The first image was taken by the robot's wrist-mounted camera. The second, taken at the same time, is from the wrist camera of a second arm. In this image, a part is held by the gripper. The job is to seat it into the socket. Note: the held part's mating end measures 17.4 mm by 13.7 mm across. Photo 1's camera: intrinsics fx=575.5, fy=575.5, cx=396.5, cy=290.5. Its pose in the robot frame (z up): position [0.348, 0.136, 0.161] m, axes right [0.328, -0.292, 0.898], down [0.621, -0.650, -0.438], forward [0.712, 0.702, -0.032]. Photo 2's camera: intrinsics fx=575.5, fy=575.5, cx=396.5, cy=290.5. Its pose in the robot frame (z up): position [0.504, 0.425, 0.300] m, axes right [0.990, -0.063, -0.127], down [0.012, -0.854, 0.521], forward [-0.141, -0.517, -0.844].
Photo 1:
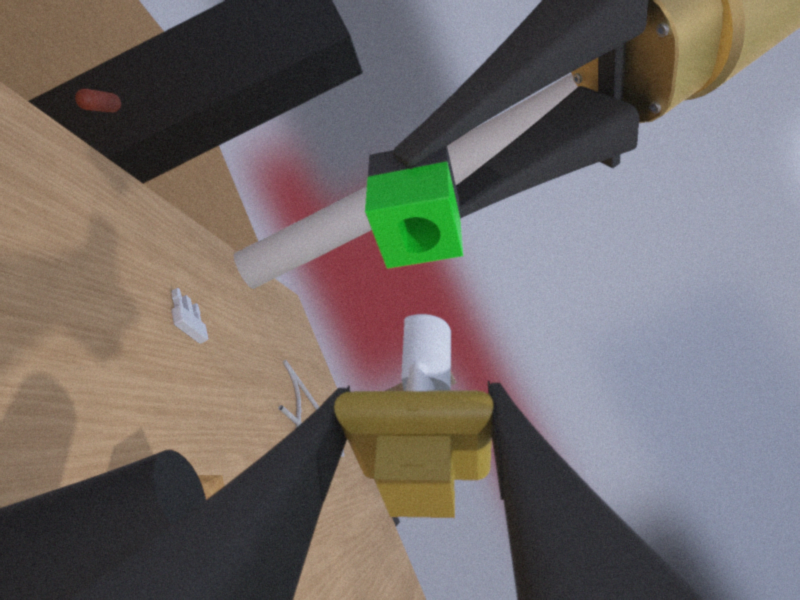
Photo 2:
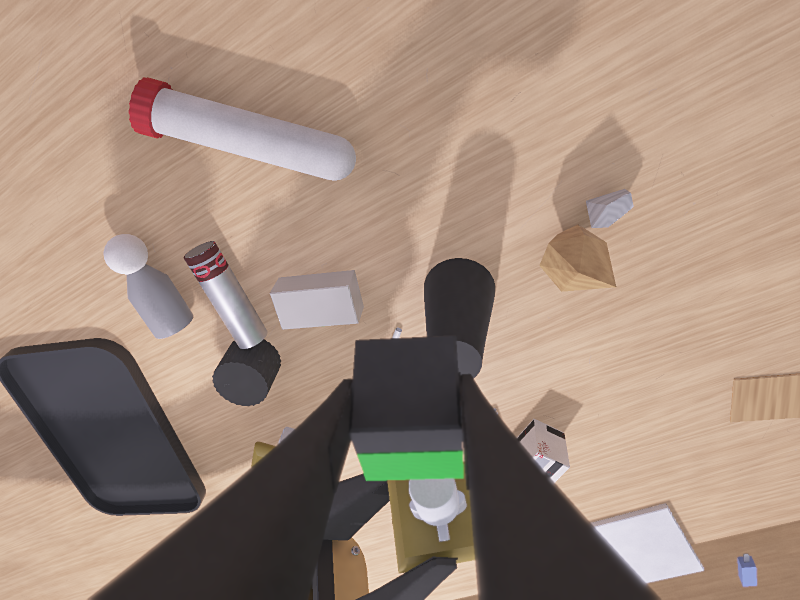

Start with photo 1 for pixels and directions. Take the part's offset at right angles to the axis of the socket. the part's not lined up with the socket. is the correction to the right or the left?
to the left

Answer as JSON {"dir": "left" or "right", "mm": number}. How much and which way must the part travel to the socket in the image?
{"dir": "left", "mm": 2.1}

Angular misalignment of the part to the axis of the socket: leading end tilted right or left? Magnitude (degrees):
Right, 2°

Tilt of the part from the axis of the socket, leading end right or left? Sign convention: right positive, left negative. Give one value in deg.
+2

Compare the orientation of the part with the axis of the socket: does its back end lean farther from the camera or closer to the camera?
Farther

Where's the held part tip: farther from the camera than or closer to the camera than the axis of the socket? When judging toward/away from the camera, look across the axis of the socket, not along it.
Farther

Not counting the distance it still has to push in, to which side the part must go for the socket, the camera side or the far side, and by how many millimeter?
To the camera side, 3.0 mm.

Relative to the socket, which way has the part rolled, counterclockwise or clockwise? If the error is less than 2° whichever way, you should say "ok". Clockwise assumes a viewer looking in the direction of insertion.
Clockwise

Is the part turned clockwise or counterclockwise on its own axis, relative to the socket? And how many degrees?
Clockwise, 8°
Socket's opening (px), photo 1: [415, 235]
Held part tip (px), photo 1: [422, 329]
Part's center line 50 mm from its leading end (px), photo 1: [417, 488]
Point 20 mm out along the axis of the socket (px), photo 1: [416, 277]
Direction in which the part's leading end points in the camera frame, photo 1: [0.05, -0.80, 0.60]
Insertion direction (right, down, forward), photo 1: [0.02, -0.76, 0.65]
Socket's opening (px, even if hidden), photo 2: [414, 434]
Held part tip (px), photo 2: [431, 485]
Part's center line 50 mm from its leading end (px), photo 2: [444, 522]
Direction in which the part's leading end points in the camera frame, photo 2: [-0.16, -0.59, -0.79]
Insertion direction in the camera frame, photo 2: [-0.10, -0.64, -0.77]
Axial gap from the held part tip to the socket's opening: 0.0395 m
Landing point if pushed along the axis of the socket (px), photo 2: [424, 438]
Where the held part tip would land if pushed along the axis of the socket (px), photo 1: [421, 241]

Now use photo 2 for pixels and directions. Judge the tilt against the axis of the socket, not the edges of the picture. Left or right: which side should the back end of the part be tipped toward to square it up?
Left

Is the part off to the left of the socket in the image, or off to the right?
It's off to the right.
